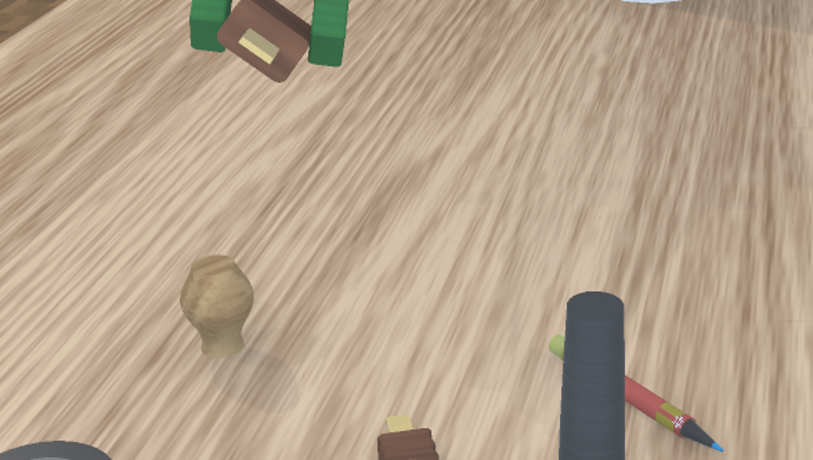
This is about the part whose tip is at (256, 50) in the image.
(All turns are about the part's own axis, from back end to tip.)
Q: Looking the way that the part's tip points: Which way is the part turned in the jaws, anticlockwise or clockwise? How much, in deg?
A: Anticlockwise, 28°
